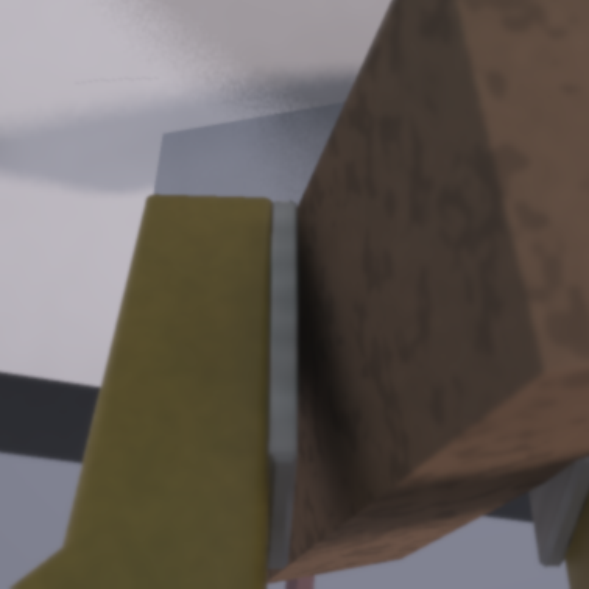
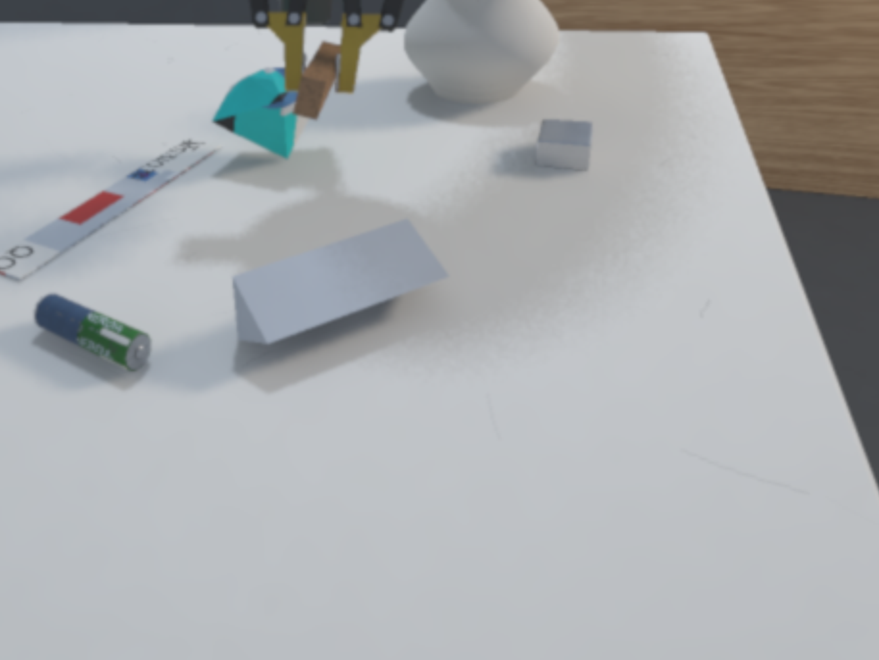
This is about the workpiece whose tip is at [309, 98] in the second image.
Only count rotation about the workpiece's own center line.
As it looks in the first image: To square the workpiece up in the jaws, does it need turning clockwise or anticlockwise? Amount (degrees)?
clockwise, 10°
